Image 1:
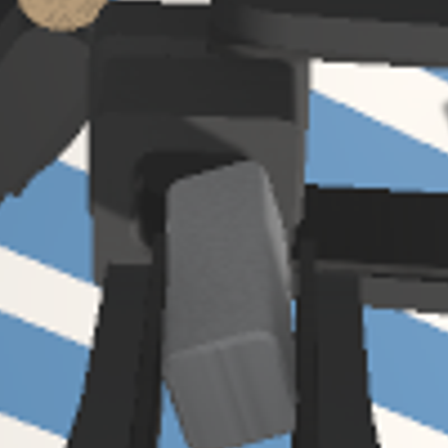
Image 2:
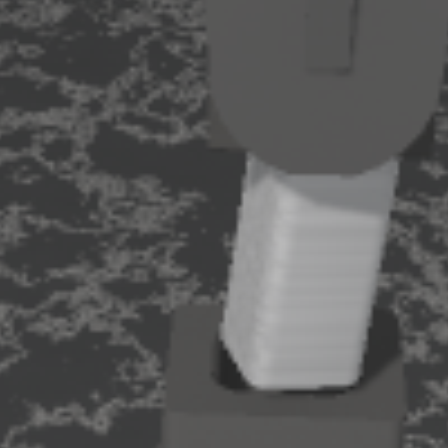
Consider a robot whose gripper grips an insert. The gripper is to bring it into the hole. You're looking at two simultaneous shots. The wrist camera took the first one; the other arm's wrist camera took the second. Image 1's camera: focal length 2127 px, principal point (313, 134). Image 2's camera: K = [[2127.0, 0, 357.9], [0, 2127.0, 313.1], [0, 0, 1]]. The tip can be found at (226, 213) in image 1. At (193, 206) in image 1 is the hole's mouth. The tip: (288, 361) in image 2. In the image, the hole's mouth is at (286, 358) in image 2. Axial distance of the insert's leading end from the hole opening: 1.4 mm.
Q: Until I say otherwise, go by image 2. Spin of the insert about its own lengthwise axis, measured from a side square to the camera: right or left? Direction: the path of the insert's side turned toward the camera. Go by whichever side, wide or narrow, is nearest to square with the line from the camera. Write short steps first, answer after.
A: Across its tip, its midline runs from (238, 363) to (338, 359)
Square to the camera, that would run from (236, 352) to (341, 370)
So it's rolled about 23° right
Final answer: right

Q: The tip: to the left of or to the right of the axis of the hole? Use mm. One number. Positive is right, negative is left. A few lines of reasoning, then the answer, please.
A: Tip at (288, 361), hole at (286, 358)
Gap along the axis ≈ 1.4 mm
Pushed straight in, it lands at (288, 377)
Its miss has a component of 2.8 px right
Scale that way ≈ 12.53 px/mm
Offset = 2.8 / 12.53 = 0.2 mm
Final answer: 0.2

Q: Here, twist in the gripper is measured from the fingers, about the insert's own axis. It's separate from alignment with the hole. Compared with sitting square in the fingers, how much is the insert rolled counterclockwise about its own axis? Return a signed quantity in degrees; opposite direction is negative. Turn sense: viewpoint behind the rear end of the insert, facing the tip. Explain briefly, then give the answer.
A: Across its tip, its midline runs from (238, 363) to (338, 359)
Square in the fingers, that would run from (236, 354) to (341, 368)
So it's rolled about 19° counterclockwise
Final answer: 19

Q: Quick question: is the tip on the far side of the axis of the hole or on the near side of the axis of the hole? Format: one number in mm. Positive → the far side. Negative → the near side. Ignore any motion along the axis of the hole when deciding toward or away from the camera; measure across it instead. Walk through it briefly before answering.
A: Image 2: tip at (288, 361), hole at (286, 358)
Image 1: tip at (226, 213), hole at (193, 206)
Let g be the gap along the axis, d the offset away from image 2's camera, and s the offset to the right in image 2
s ≈ 0.2 mm
In image 2 it looks -0.2 mm out along the axis: 0.88 g + 0.47 d = -0.2
In image 1 it looks 3.1 mm across the axis (right is positive): -1.0 d = 3.1
Solving: g = 1.4 mm, d = -3.1 mm
Final answer: -3.1

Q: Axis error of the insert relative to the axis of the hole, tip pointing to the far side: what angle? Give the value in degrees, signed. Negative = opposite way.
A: 1

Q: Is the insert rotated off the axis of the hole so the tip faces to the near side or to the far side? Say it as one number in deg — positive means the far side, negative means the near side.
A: 1

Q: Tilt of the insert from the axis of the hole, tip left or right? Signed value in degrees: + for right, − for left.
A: -6

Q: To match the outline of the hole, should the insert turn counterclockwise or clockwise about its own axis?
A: clockwise

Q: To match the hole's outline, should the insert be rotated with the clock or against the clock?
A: with
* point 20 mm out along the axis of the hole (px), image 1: (187, 320)
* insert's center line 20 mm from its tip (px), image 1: (229, 306)
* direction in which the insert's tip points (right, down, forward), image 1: [-0.05, -0.36, 0.93]
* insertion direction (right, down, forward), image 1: [-0.02, -0.46, 0.89]
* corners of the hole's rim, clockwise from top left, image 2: (222, 325), (350, 330), (353, 393), (217, 388)
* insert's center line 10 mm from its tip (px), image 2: (307, 249)
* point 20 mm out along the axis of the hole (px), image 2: (296, 127)
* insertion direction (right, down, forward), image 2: [-0.06, 0.89, 0.45]
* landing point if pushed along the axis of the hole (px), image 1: (226, 205)

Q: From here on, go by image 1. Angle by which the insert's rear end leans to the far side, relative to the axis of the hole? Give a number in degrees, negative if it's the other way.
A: -6

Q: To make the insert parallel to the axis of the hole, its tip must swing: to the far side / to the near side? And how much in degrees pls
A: 6 degrees to the near side
